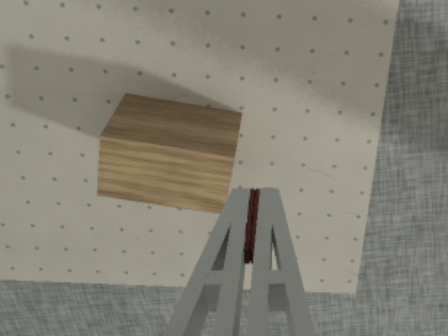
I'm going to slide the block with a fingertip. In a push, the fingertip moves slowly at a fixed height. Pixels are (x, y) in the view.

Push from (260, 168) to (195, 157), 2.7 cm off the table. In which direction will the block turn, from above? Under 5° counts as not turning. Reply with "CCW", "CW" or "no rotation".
no rotation

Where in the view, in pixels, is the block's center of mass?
(173, 151)
